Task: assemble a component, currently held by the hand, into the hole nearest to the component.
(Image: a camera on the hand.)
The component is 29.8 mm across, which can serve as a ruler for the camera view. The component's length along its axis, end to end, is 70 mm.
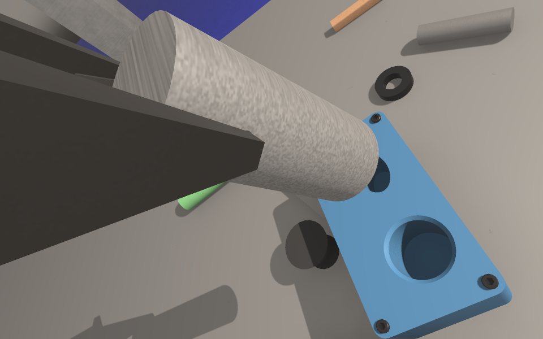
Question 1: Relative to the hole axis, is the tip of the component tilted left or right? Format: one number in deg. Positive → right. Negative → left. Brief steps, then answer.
Tip at (338, 158)
50 mm back along its center line: (221, 116)
If it were straight, that would be at (243, 72)
The difference has a component of 26.9 px left
At about 3.56 px/mm, that's 26.9 / 3.56 = 7.6 mm
Its tail end leans asin(7.6 / 50) = 9° that way, so its tip points right
So: 9

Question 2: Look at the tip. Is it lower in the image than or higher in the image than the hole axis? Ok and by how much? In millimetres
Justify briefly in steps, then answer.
Tip at (338, 158), hole at (417, 248)
Gap along the axis ≈ 85.7 mm
Pushed straight in, it lands at (408, 222)
Its miss has a component of 26.3 px up in the image
Scale that way ≈ 1.9 px/mm
Offset = 26.3 / 1.9 = 13.8 mm
So: Higher, 13.8 mm

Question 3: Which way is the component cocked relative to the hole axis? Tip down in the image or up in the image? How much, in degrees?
Up, 10 degrees
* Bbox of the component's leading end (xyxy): [304, 117, 378, 201]
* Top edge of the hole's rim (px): (411, 219)
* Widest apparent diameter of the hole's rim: 65 px
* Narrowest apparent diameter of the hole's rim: 59 px
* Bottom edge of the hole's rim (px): (424, 279)
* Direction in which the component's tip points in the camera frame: [0.70, 0.17, 0.69]
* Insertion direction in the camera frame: [0.59, 0.38, 0.71]
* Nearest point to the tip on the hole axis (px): (346, 194)
